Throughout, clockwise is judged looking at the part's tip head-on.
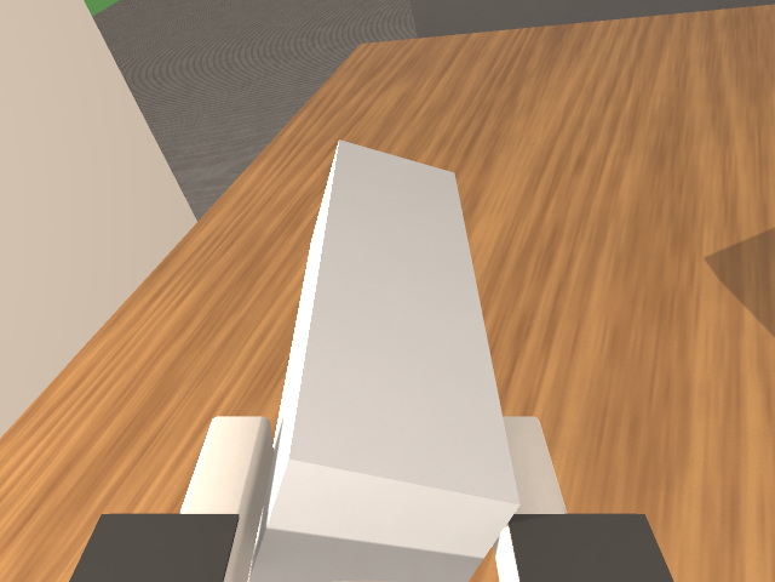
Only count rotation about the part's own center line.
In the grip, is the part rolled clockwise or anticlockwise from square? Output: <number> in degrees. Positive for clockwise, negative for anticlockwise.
-17

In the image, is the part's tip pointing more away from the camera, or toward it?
away
